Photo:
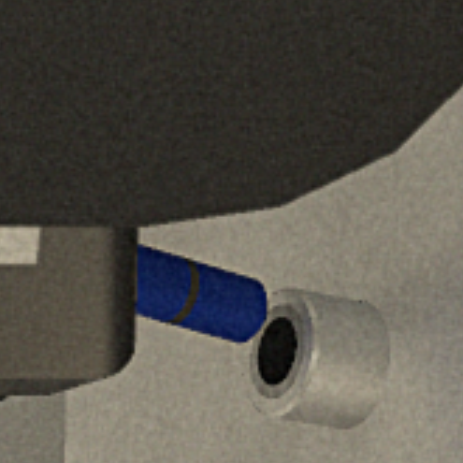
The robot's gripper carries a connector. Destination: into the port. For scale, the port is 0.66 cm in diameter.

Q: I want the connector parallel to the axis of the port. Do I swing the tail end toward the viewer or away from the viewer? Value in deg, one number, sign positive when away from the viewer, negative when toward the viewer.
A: 5
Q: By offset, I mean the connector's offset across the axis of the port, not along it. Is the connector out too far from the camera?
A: Yes
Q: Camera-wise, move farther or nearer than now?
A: Nearer
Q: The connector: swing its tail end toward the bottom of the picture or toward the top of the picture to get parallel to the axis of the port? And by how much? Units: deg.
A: down, 4 degrees
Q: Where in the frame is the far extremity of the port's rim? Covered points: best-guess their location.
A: [258, 347]
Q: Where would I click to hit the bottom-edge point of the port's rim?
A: [270, 385]
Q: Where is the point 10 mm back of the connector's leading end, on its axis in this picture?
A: [169, 288]
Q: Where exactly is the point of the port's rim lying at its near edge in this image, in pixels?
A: [296, 355]
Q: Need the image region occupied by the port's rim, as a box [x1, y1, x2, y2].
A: [257, 316, 297, 385]
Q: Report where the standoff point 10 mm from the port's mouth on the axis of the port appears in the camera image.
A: [186, 334]
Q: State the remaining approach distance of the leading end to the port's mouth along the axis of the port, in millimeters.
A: 2.6 mm
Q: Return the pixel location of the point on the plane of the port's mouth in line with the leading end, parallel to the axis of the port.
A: [276, 317]
